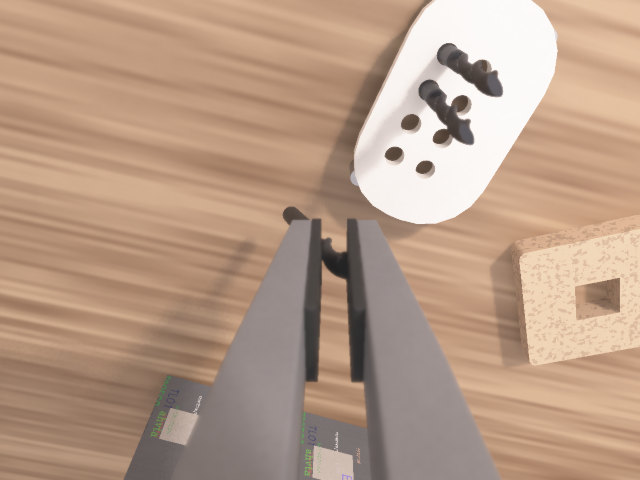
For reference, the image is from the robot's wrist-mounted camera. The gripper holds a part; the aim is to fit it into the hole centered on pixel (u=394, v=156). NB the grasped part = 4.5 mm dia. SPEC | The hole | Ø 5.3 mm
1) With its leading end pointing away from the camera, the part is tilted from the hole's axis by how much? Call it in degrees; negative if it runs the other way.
+14

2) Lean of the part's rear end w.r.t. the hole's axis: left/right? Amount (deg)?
right, 15 degrees

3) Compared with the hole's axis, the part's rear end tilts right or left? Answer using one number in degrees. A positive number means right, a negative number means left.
+15

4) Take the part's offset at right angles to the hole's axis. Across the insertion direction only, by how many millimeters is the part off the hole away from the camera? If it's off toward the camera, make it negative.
+11.7 mm

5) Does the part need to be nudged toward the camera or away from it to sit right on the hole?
Toward it
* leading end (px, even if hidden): (290, 214)
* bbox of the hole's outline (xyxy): [384, 146, 404, 165]
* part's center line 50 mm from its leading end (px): (338, 262)
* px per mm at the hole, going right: 3.7
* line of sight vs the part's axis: 13 degrees
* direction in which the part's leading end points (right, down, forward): [-0.22, -0.21, 0.95]
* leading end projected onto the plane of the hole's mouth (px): (293, 201)
